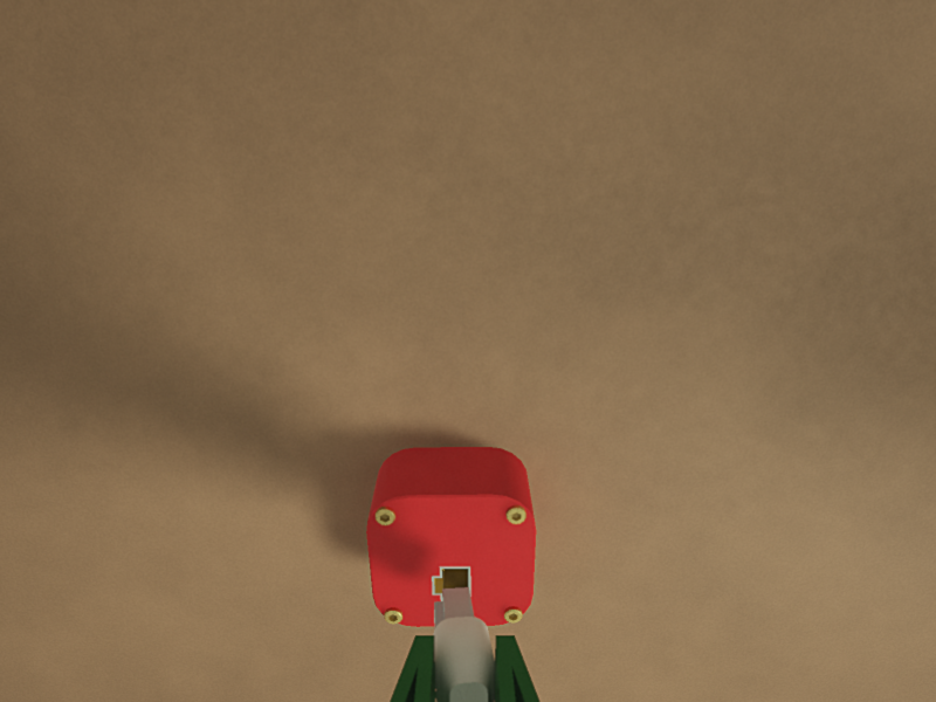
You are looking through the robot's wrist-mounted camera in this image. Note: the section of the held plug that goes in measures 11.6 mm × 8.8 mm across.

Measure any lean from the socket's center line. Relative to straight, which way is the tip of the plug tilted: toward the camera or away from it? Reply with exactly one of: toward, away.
away
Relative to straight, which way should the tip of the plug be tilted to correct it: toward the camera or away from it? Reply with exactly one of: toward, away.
toward
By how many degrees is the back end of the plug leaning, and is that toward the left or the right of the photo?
5°, toward the right.
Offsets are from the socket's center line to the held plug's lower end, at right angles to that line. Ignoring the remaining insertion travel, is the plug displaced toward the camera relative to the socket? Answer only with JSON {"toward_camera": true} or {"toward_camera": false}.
{"toward_camera": true}
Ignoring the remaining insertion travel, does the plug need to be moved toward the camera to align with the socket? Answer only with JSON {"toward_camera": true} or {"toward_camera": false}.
{"toward_camera": false}
